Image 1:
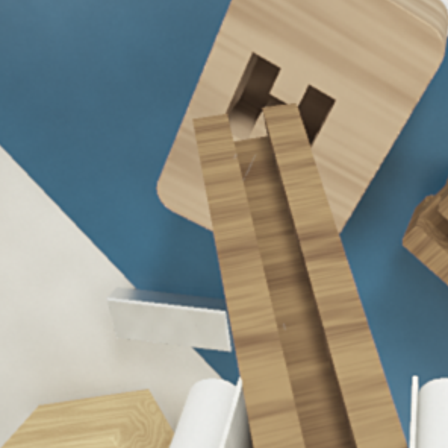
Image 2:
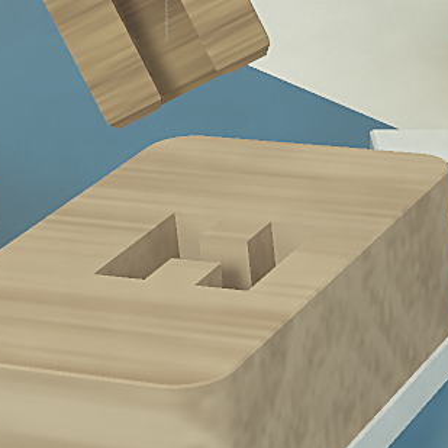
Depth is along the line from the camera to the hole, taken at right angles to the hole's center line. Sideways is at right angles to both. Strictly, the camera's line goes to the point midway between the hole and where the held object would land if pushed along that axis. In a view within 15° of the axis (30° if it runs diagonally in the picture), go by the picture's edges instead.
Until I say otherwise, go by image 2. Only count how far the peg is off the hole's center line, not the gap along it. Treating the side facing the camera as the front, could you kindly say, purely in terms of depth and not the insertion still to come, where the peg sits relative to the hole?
In front of it
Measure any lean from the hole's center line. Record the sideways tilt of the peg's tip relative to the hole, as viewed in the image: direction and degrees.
Right, 21°
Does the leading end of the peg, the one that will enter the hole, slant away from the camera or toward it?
toward
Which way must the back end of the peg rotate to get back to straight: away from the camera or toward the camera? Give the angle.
Toward the camera, 15°
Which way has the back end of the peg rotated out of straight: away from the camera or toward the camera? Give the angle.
Away from the camera, 15°
